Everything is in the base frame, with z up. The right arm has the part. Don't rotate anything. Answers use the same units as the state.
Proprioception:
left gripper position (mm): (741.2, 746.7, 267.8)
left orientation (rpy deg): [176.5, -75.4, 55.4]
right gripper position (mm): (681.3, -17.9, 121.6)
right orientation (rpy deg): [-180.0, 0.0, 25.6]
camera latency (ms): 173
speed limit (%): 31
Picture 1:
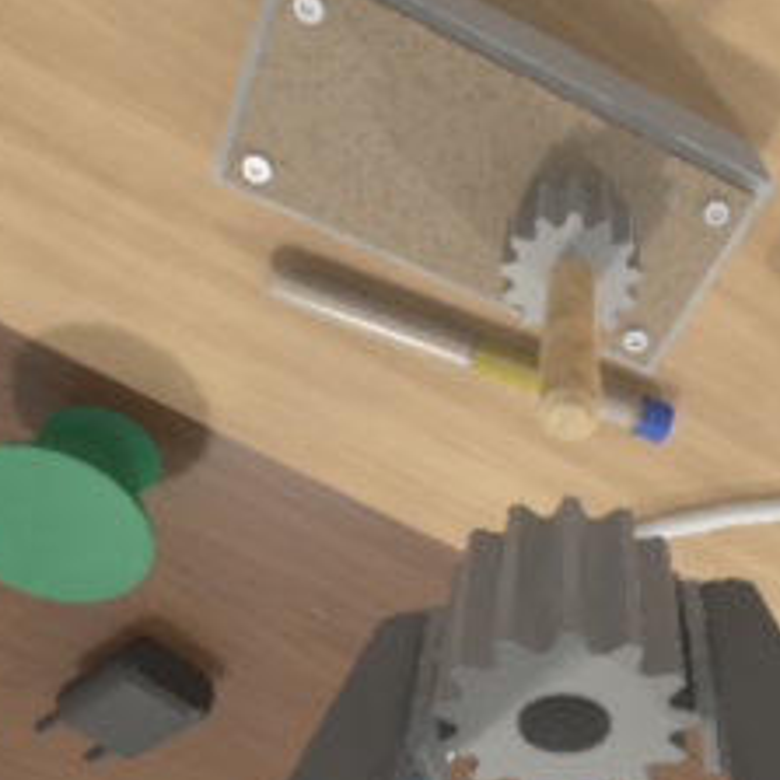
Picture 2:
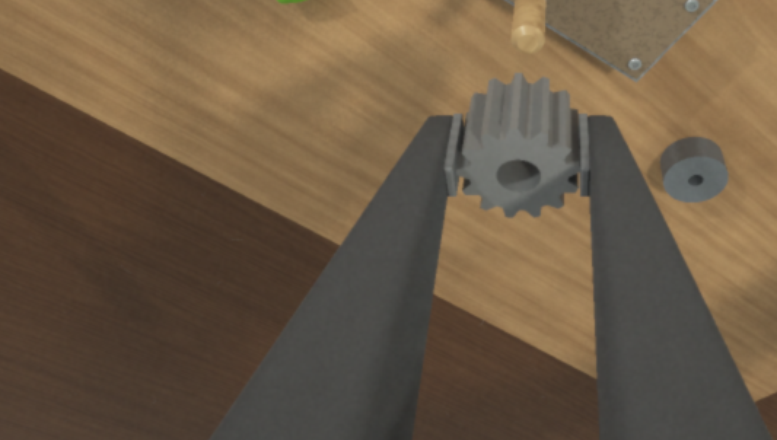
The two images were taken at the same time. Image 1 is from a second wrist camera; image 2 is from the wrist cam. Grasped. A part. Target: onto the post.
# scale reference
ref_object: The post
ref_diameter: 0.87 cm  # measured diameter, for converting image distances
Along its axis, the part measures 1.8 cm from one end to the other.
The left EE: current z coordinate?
267.8 mm
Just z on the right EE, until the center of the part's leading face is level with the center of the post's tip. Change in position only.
(0.0, 0.0, -30.8)
